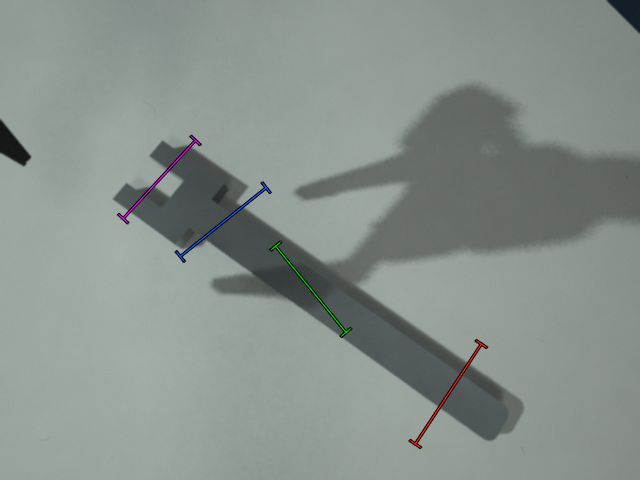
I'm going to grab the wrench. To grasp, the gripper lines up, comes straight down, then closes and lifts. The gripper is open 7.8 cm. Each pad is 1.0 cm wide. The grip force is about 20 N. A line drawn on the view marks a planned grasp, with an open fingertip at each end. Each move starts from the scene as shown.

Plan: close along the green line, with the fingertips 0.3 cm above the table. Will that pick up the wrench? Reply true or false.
false

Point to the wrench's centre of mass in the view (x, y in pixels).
[291, 279]

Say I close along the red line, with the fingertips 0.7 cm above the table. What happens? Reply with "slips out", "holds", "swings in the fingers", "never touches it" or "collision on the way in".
swings in the fingers
